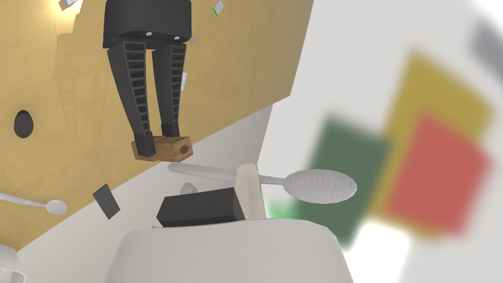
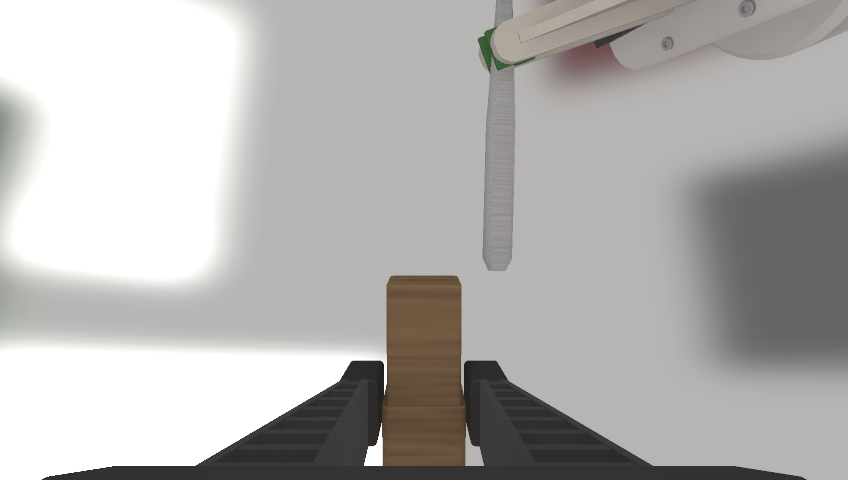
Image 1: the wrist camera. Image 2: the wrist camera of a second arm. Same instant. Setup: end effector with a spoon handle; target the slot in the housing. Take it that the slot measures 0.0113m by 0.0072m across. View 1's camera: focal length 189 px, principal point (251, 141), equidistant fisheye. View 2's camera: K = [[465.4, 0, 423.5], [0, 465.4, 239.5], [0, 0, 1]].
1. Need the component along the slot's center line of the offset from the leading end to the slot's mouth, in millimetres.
2
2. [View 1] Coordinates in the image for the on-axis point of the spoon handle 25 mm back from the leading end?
(192, 169)
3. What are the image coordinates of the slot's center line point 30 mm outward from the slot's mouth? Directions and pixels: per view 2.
(424, 182)
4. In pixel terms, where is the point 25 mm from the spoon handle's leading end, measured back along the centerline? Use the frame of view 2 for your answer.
(499, 192)
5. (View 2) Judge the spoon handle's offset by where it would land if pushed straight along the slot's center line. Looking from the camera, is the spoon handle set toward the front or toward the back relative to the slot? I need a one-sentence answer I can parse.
It is set toward the back.
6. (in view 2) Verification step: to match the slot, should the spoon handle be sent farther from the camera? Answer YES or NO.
NO
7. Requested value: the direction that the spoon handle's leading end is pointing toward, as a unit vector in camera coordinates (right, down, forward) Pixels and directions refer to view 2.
[-0.02, 1.00, 0.05]
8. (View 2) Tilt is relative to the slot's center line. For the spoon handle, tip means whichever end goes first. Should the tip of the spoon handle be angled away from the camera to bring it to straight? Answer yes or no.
yes
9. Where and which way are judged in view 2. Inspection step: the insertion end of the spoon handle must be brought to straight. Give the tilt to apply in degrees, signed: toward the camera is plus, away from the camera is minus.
-2°
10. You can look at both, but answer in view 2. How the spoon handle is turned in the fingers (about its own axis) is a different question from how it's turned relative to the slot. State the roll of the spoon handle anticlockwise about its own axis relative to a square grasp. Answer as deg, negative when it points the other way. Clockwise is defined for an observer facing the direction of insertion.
-1
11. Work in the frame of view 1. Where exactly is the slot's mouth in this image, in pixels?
(184, 149)
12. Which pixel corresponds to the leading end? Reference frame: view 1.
(169, 166)
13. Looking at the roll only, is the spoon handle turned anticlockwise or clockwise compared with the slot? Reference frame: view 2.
Anticlockwise
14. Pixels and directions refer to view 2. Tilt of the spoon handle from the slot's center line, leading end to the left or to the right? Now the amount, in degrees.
1 deg left
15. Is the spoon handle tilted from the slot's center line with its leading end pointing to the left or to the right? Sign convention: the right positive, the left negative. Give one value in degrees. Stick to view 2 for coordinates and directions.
-1
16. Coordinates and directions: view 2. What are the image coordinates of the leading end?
(496, 270)
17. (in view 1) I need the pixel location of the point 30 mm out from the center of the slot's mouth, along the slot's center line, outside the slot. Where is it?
(211, 150)
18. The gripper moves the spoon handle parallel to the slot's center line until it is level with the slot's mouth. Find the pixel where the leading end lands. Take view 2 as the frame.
(496, 276)
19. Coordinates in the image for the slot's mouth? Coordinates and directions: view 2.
(424, 279)
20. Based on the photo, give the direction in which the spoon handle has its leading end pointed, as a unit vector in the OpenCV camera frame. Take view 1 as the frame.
[-0.92, -0.04, 0.40]
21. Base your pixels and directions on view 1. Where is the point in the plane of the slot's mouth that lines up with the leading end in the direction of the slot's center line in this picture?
(168, 165)
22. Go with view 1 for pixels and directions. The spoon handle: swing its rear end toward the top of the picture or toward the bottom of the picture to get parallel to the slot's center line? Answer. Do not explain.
Up
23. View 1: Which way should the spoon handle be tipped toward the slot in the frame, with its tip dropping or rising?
dropping
